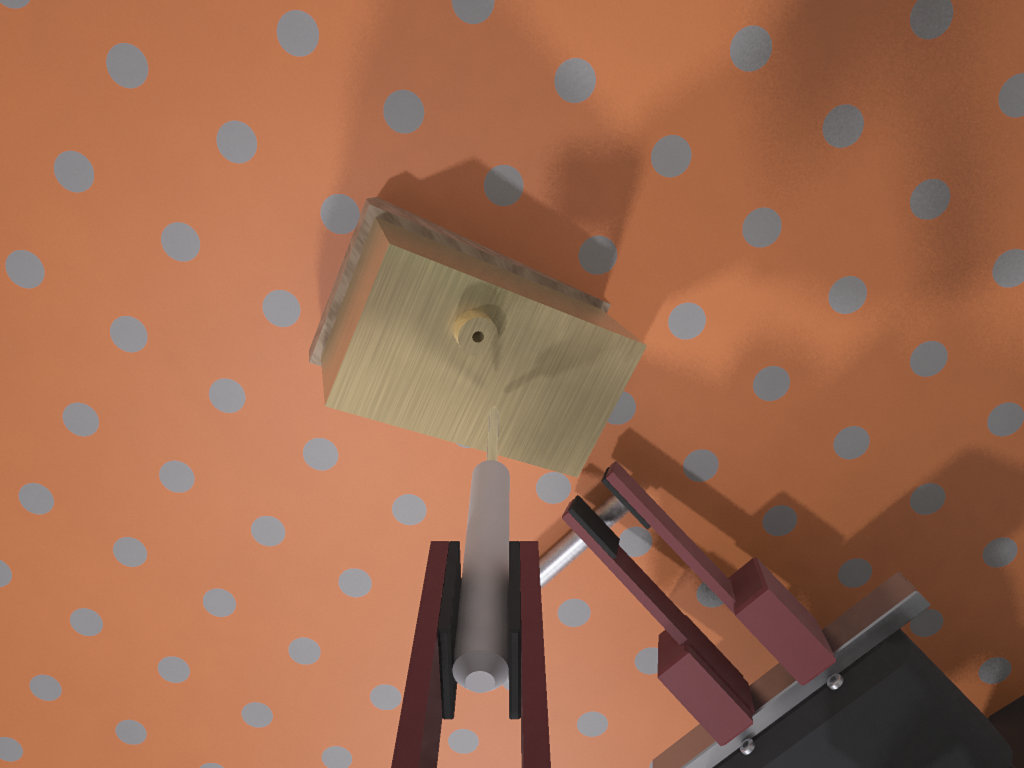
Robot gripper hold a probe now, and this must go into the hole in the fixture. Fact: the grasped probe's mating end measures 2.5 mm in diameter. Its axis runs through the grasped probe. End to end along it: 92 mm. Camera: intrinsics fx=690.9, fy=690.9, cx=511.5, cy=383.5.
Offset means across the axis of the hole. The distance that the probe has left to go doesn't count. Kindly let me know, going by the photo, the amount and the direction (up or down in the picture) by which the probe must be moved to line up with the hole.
Up, 20 mm
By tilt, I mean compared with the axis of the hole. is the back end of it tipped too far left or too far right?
left
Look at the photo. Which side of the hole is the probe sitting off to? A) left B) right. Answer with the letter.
B
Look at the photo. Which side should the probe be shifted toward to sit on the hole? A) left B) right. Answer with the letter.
A
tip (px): (494, 406)
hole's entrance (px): (478, 336)
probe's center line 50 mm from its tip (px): (488, 515)
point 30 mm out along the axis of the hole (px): (510, 384)
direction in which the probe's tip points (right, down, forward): [0.00, -0.40, 0.92]
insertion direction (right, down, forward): [-0.27, -0.40, 0.88]
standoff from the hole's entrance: 0 mm
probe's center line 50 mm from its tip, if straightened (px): (556, 512)
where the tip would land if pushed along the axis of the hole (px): (494, 406)
